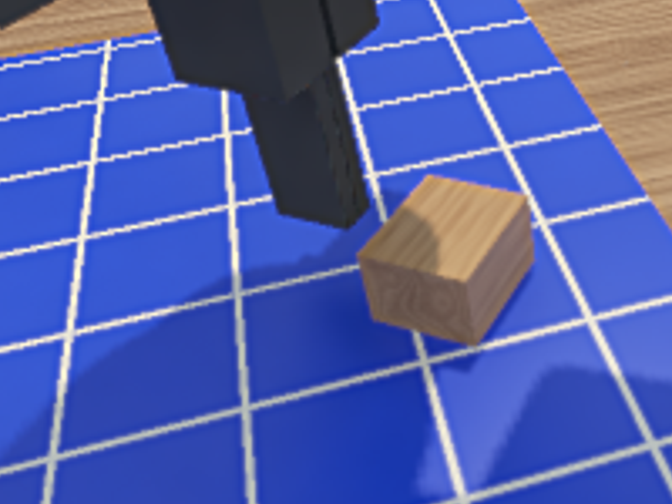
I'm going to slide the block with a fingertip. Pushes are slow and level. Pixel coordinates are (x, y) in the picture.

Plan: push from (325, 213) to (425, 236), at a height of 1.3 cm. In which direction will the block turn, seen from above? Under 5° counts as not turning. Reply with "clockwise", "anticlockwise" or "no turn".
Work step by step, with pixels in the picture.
In the picture, it goes mostly right.
The center of mass is at (451, 257). Projected to the push's height, it's at (448, 242).
The push's line passes through the center of mass.
Pushing right, through the center of mass, slides it with almost no turn.
Answer: no turn
